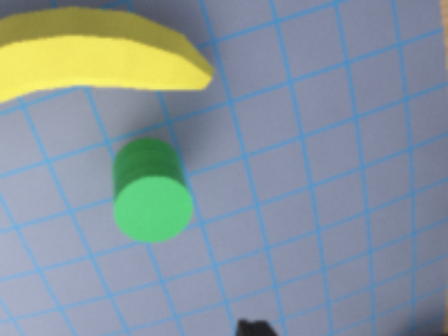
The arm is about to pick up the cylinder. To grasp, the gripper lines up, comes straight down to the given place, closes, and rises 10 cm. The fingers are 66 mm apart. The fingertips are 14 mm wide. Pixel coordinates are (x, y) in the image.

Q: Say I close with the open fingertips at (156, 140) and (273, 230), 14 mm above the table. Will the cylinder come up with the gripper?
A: No.
